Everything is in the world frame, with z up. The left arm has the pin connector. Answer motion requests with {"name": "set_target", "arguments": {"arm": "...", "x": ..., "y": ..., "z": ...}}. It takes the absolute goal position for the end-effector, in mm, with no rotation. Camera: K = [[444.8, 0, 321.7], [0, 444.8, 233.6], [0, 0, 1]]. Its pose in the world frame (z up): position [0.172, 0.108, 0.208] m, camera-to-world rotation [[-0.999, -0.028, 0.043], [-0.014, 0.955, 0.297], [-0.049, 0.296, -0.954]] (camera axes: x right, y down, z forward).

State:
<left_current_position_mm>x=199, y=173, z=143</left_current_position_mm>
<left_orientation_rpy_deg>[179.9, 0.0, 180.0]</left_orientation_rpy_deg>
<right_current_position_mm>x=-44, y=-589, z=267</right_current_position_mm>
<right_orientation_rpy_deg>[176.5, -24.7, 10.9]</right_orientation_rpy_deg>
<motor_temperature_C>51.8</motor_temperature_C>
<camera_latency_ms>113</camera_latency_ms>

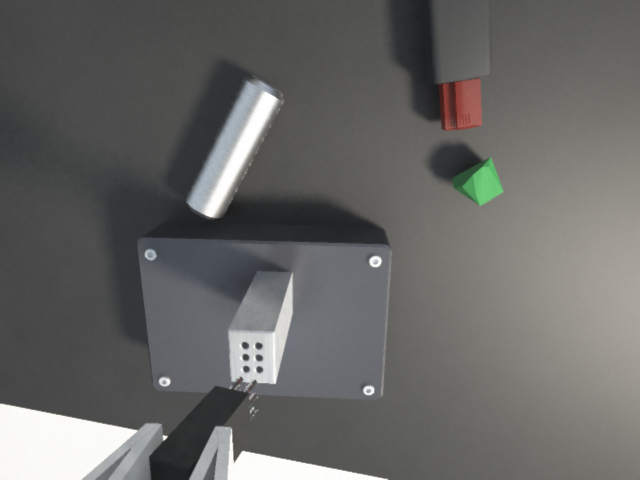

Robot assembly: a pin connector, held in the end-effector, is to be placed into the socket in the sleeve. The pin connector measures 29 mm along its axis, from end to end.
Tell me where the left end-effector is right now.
x=199, y=173, z=143
